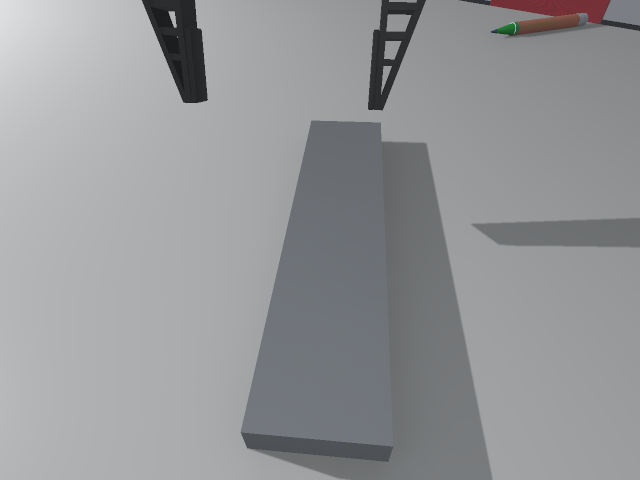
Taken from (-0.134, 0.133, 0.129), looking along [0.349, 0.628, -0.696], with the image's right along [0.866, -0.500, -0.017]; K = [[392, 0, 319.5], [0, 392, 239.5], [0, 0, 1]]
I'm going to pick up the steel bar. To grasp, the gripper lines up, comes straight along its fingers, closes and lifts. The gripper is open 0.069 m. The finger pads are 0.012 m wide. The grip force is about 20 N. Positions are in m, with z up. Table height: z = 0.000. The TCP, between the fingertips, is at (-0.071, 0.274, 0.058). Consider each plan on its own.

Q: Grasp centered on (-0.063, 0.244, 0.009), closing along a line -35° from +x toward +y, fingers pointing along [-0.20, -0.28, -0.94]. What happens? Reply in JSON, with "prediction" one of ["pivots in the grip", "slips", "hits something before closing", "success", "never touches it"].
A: {"prediction": "success"}

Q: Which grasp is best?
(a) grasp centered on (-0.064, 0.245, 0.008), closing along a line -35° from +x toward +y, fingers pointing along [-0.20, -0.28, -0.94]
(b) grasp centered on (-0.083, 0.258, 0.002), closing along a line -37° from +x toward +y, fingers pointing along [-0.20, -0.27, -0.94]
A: (a)

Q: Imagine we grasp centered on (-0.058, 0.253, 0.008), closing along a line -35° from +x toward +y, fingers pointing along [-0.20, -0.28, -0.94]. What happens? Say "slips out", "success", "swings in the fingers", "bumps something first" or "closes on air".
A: success
